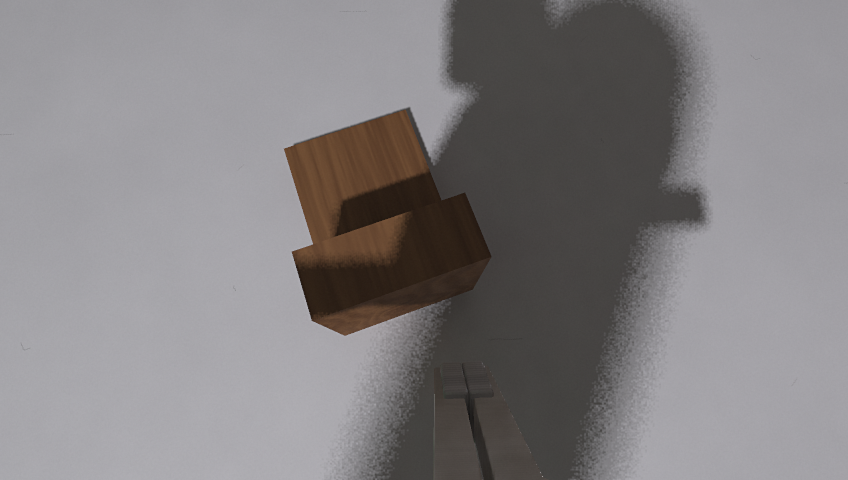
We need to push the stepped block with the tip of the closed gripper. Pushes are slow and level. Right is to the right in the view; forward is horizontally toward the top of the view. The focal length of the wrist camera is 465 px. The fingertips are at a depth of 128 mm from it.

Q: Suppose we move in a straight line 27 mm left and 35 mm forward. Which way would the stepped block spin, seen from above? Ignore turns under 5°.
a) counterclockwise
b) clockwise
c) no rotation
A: b

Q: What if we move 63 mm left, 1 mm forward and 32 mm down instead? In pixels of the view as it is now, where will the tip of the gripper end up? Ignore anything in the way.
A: (269, 378)

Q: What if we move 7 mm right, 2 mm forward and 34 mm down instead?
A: (473, 374)

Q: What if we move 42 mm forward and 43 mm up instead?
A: (473, 179)

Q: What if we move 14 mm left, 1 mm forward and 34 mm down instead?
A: (413, 377)

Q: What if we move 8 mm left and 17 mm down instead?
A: (432, 382)

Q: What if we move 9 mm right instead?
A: (493, 384)
